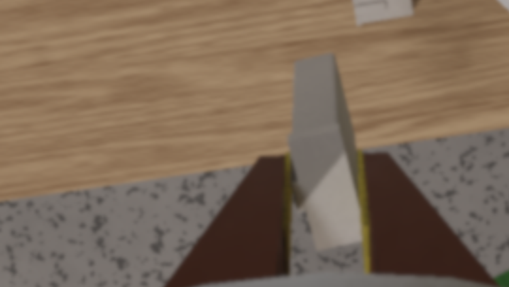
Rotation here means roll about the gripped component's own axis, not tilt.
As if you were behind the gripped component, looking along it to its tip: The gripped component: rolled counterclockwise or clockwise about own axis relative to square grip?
Counterclockwise
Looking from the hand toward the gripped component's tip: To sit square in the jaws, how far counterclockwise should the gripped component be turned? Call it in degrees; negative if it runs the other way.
-12
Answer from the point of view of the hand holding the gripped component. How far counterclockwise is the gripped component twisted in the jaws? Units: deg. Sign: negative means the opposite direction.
12
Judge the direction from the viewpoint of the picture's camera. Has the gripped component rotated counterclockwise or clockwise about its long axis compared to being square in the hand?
Counterclockwise
